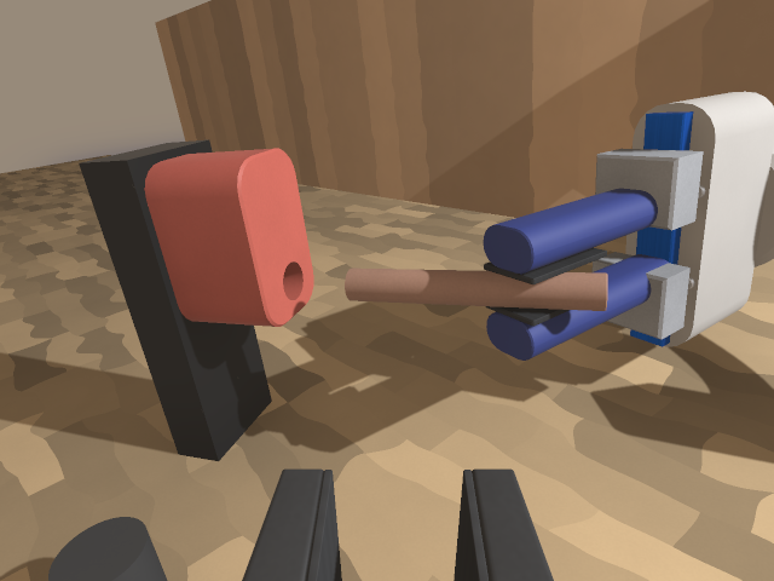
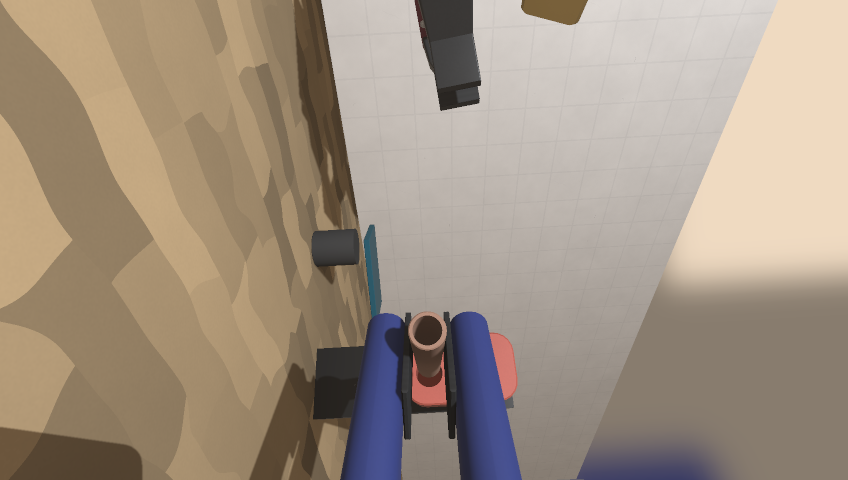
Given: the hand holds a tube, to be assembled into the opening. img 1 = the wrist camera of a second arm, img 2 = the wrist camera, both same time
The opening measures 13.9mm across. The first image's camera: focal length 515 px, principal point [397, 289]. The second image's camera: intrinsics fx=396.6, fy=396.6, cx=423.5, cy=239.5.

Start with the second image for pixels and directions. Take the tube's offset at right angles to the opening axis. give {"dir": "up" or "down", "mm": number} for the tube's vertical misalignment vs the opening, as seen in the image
{"dir": "up", "mm": 1.3}

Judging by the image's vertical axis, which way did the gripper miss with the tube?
Up

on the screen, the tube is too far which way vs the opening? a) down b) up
b
